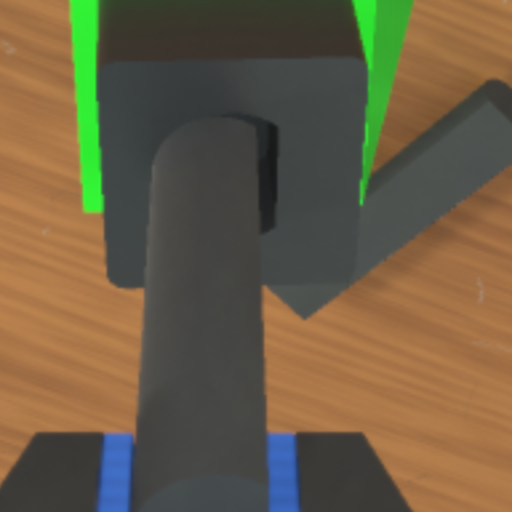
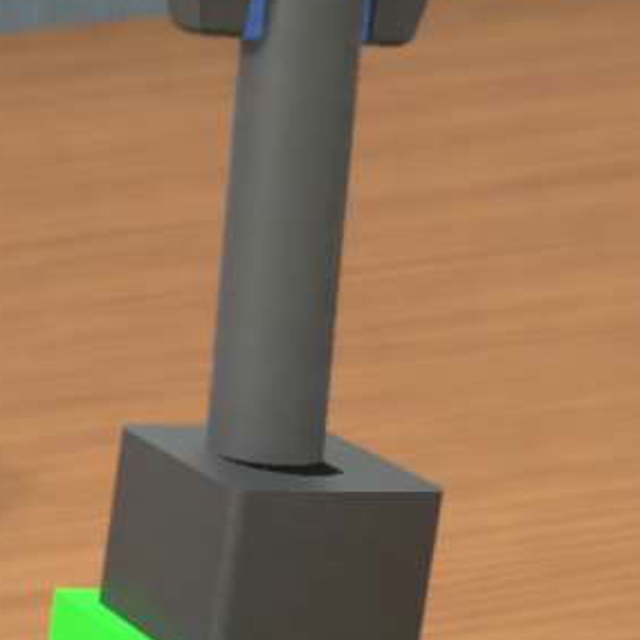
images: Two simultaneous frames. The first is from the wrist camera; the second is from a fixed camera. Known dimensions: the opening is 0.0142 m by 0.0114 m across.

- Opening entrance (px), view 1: [232, 179]
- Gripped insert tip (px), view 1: [217, 176]
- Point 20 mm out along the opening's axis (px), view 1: [243, 302]
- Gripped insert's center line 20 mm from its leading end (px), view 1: [217, 292]
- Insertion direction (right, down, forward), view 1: [-0.04, -0.68, 0.73]
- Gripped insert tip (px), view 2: [266, 450]
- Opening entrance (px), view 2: [280, 457]
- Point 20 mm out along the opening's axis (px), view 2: [309, 264]
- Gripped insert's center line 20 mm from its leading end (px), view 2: [283, 256]
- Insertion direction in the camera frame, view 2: [-0.14, 0.98, 0.13]
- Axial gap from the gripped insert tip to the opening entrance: 0.5 mm
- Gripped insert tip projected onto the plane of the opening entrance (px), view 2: [265, 455]
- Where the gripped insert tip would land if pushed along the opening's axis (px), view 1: [217, 173]
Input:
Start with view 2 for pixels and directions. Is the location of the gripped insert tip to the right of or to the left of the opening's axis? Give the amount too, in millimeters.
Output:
1.5 mm left
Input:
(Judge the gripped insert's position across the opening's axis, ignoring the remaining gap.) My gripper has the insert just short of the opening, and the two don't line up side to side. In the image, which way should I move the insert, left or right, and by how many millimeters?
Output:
Right, 1.5 mm
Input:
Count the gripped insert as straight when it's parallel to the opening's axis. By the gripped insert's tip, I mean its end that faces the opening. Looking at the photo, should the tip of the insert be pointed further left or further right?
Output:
It should be pointed further left.
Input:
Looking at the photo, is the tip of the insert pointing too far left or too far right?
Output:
It's pointing too far right.
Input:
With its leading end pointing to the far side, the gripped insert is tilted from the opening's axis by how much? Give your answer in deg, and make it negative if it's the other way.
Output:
-1
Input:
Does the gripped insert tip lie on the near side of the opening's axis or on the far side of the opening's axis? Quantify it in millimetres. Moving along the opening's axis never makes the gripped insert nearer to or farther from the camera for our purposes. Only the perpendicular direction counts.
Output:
0.2 mm to the near side
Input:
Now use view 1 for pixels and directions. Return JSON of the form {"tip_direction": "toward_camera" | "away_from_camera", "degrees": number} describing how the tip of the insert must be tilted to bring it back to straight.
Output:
{"tip_direction": "toward_camera", "degrees": 3}
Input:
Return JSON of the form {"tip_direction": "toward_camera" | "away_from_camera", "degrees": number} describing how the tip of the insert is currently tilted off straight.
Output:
{"tip_direction": "away_from_camera", "degrees": 3}
